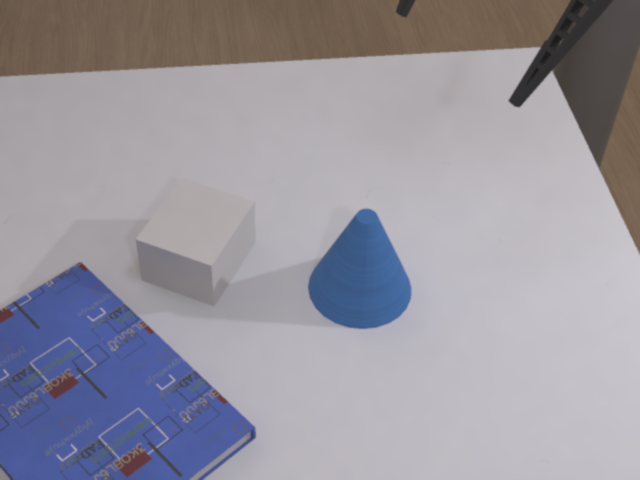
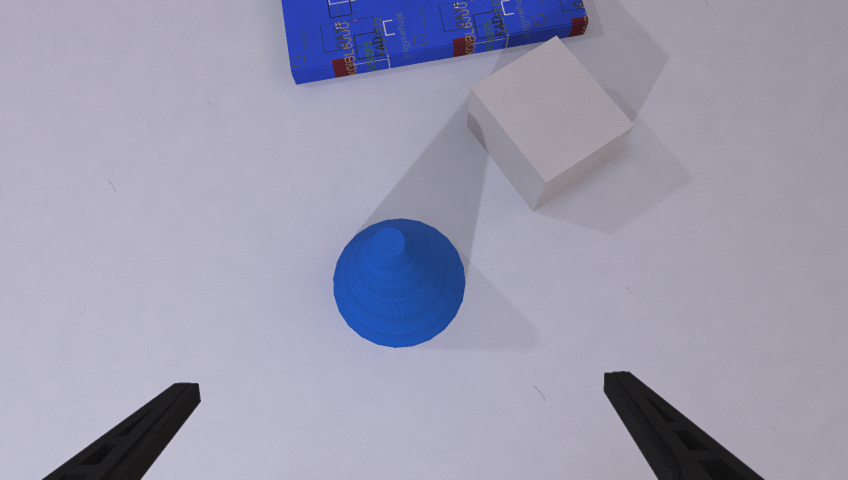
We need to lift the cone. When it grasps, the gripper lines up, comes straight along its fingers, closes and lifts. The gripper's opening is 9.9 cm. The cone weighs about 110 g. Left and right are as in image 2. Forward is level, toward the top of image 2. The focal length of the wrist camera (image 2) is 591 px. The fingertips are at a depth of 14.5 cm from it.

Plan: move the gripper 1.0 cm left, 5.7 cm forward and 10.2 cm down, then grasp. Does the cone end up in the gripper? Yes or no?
No

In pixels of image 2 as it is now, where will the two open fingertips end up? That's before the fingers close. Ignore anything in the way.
(282, 270) and (507, 264)

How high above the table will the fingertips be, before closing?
6.0 cm
